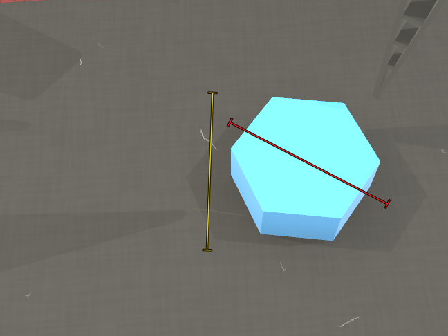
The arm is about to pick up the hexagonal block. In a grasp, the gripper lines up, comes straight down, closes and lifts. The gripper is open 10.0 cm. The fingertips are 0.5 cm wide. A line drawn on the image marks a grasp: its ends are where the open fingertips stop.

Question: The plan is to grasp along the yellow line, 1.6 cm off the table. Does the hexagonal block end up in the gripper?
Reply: No
